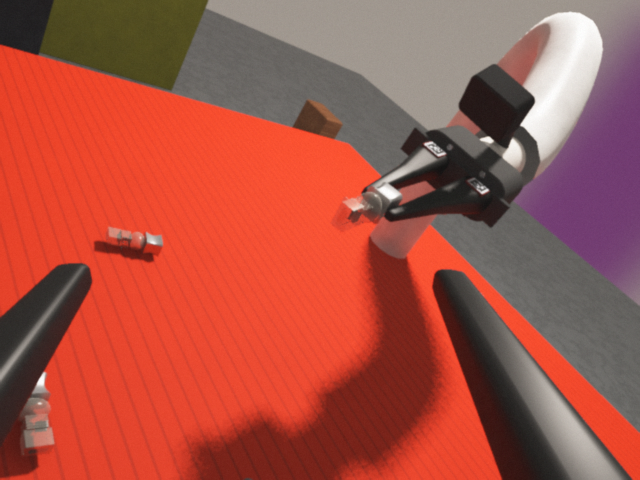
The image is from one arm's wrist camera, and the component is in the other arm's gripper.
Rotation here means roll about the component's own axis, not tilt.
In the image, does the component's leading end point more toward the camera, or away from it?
toward

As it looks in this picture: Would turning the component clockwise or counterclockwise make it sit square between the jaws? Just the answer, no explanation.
clockwise
